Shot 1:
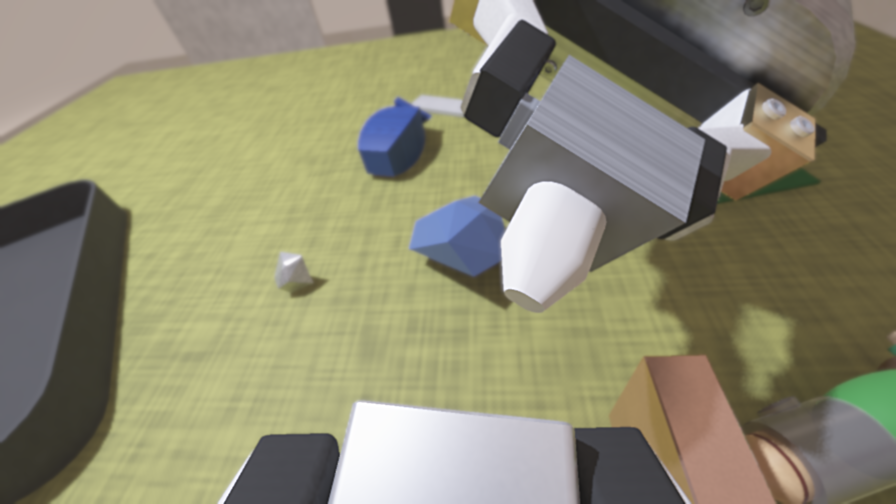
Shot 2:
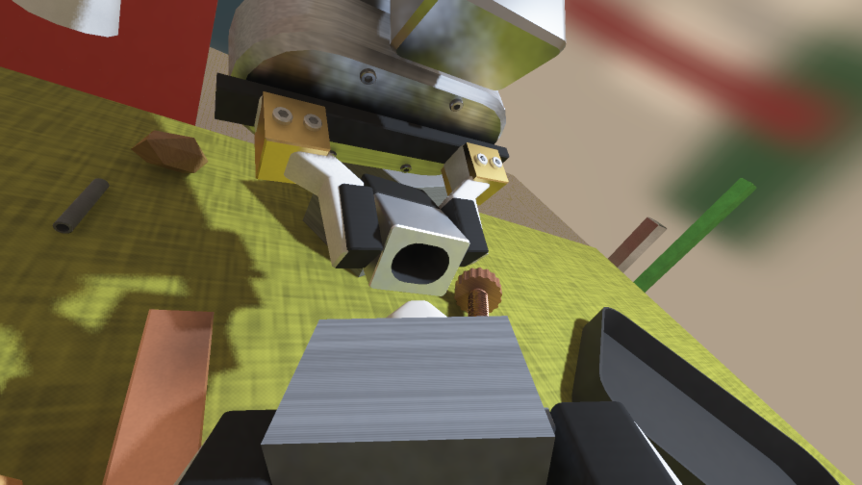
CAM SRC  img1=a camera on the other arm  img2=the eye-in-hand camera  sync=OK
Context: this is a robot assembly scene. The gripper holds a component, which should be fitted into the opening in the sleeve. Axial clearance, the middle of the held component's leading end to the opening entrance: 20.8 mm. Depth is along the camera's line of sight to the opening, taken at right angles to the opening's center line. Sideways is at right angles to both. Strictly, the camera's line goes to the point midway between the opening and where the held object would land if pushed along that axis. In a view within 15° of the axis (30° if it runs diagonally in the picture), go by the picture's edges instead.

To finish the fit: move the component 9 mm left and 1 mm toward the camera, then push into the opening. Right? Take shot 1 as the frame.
Not yet. Tilt the component's rear end 21° left, pivoting on its leading end. Turn it 23° clockwise, as seen from its rear end. Then make that move, and slide it straight in.
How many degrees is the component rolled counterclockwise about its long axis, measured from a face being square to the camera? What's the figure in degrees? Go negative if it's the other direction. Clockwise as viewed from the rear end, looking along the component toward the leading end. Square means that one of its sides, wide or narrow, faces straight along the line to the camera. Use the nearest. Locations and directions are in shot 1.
16
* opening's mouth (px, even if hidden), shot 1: (464,424)
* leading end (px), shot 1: (523,301)
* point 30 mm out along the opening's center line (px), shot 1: (478,252)
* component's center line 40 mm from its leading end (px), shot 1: (589,154)
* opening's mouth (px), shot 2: (421,264)
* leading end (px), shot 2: (417,310)
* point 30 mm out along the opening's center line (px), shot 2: (463,335)
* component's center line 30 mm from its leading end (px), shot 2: (414,414)
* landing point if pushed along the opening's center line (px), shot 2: (394,263)
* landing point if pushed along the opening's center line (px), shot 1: (524,432)
